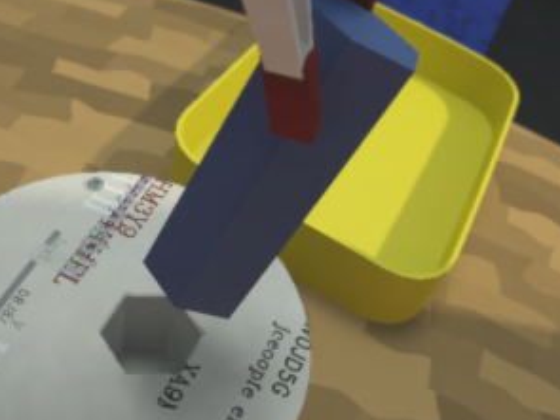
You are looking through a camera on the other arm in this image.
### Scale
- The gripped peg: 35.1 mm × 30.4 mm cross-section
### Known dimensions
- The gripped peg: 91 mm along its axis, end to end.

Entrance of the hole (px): (151, 332)
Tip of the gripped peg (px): (196, 274)
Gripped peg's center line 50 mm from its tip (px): (277, 151)
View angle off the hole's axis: 31°
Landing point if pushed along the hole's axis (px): (181, 340)

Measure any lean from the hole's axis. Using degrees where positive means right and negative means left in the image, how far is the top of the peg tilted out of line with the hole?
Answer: 17°

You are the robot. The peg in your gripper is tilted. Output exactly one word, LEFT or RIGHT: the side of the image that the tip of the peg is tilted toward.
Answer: LEFT

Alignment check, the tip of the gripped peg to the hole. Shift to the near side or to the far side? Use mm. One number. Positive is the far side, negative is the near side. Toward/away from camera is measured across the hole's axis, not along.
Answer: 0.9

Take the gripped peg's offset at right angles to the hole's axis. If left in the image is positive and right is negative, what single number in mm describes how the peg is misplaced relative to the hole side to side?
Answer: -11.1 mm

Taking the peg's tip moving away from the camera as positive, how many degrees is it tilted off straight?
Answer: -12°

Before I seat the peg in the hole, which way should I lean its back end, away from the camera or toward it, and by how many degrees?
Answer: Toward the camera, by 12 degrees.
